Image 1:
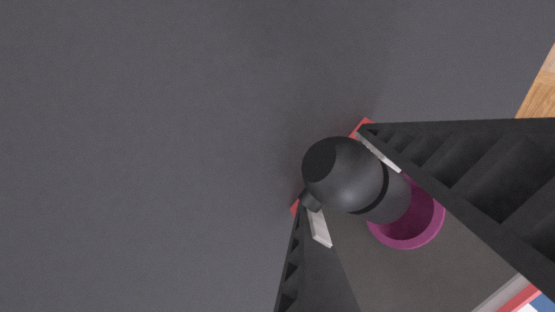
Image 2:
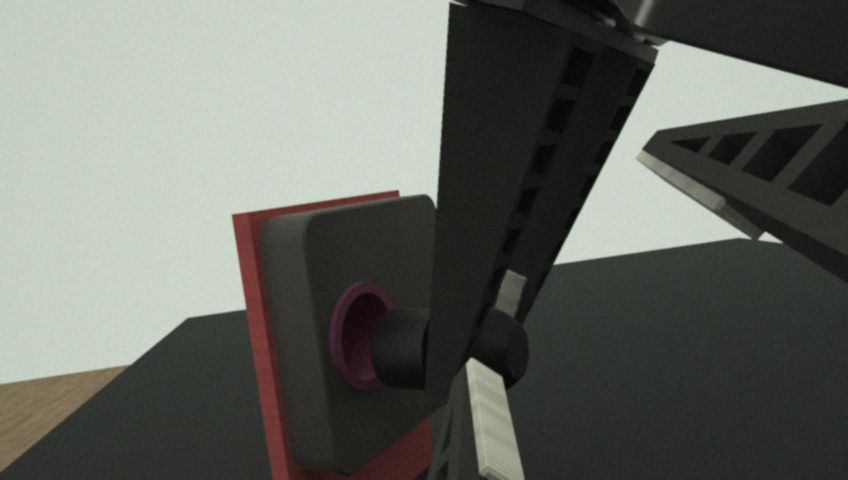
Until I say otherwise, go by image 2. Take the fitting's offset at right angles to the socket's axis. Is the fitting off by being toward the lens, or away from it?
Away from the lens, 1 mm.
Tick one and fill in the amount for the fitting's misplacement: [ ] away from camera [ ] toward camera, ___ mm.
Away from camera, 1 mm
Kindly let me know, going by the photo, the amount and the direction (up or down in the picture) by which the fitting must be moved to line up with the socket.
Up, 4 mm
